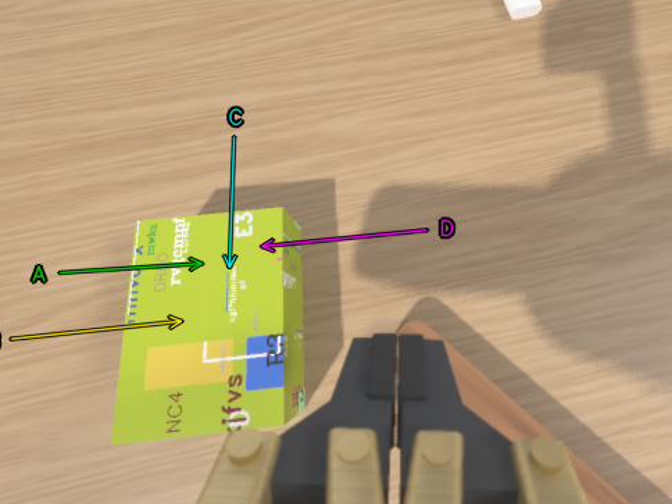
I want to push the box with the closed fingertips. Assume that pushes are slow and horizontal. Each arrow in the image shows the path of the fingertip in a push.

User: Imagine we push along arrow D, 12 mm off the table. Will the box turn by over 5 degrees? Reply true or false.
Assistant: true
